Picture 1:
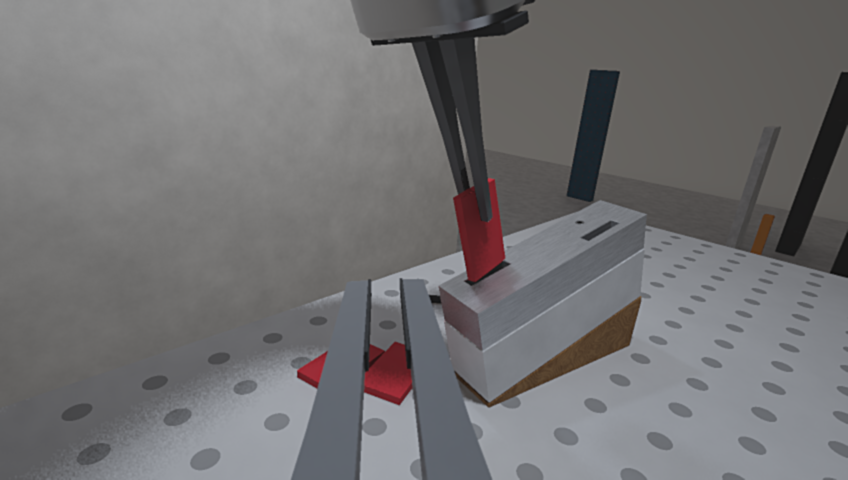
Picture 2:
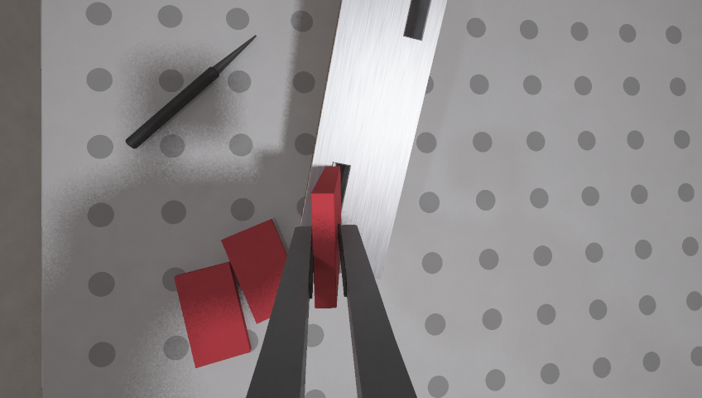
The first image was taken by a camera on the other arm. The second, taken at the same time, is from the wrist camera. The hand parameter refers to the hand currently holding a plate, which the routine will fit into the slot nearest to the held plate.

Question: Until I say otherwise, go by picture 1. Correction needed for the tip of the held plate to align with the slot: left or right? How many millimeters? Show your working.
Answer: Leading end at (487, 269), slot at (487, 272)
Gap along the axis ≈ 2.9 mm
Pushed straight in, it lands at (487, 272)
Its miss has a component of 0.3 px left
Scale that way ≈ 1.36 px/mm
Offset = 0.3 / 1.36 = 0.2 mm
So: 0.2 mm right
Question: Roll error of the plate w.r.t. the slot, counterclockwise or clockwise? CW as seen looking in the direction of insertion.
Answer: Counterclockwise
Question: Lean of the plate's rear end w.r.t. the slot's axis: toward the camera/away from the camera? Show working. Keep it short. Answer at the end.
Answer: If it were straight, the plate would be seen about 57° from end-on
It's seen about 60° from end-on
Its rear end leans 60 - 57 = 3° away from the camera, so its leading end points toward the camera
So: Away
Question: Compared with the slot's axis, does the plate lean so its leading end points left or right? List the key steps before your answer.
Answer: Leading end at (487, 269)
50 mm back along its center line: (477, 206)
If it were straight, that would be at (480, 208)
The difference has a component of 3.1 px left
At about 1.47 px/mm, that's 3.1 / 1.47 = 2.1 mm
Its rear end leans asin(2.1 / 50) = 2° that way, so its leading end points right
So: Right
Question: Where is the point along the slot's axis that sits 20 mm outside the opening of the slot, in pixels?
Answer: (485, 249)
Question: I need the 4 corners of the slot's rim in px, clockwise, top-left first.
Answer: (464, 281), (503, 260), (510, 263), (471, 285)
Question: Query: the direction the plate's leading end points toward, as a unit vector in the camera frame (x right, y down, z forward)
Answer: [0.20, 0.89, 0.41]
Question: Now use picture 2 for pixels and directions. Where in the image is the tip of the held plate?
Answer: (333, 204)
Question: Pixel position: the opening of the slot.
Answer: (334, 202)
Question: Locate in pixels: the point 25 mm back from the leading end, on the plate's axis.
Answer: (331, 218)
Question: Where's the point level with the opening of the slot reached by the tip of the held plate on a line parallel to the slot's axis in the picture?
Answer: (333, 202)
